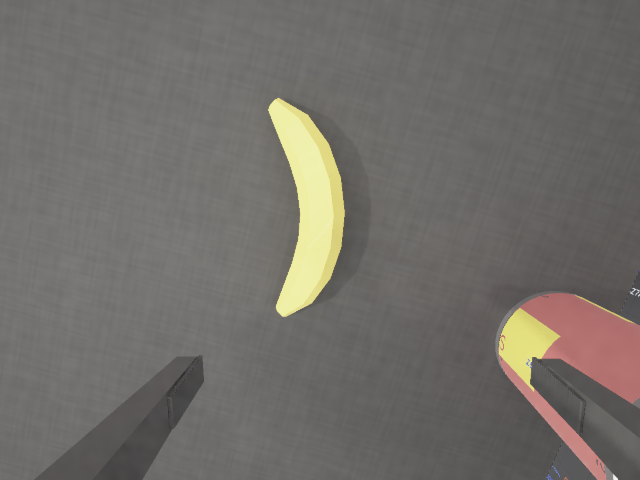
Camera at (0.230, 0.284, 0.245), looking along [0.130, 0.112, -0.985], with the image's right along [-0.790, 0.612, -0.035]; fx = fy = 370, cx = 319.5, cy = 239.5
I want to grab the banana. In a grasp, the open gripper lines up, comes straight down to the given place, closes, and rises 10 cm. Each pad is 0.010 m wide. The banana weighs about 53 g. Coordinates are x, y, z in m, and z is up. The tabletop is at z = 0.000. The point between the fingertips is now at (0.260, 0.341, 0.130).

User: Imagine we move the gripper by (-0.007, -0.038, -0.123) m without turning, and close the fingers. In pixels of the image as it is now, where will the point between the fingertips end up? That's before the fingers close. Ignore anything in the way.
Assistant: (321, 222)

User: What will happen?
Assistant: It's held firmly, and lifts cleanly.
